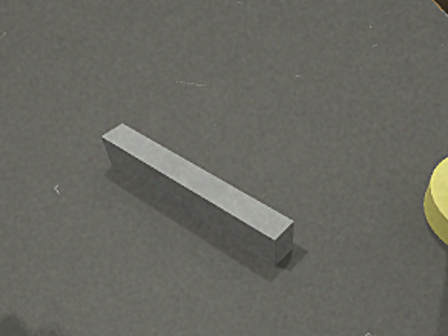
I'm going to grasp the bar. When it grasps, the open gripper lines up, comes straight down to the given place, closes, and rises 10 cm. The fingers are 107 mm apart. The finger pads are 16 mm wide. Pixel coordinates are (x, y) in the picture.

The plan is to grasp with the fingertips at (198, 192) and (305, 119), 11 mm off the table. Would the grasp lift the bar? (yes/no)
no
